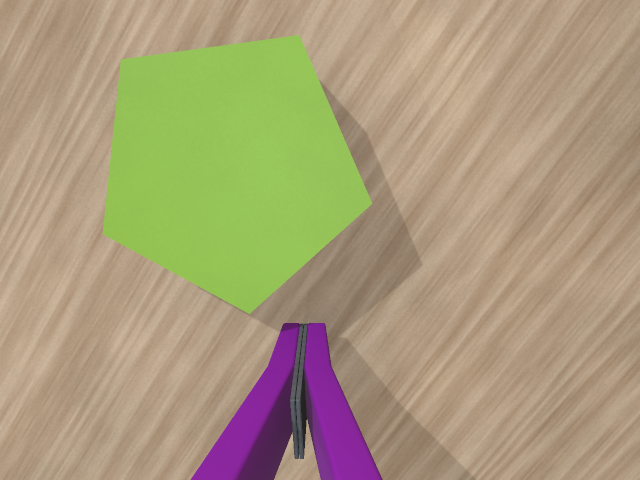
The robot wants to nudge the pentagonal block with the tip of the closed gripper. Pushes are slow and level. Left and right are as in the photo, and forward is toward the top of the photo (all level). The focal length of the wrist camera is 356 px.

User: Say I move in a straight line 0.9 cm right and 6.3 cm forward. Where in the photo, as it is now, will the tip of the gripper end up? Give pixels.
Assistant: (331, 167)

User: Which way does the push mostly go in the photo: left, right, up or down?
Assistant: up

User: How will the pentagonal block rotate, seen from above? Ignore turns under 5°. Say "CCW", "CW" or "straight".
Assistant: CCW

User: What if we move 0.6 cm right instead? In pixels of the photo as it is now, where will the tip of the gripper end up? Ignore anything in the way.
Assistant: (323, 348)

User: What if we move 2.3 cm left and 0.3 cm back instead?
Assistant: (242, 355)
